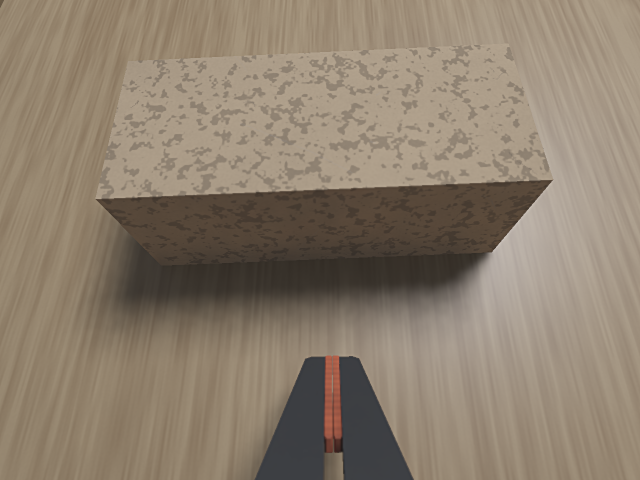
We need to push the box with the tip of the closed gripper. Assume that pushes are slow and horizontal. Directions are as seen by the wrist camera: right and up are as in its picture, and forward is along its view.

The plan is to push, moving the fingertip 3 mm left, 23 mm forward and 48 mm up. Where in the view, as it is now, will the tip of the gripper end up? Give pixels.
[321, 200]

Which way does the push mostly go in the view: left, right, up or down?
up

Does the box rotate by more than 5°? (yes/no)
no
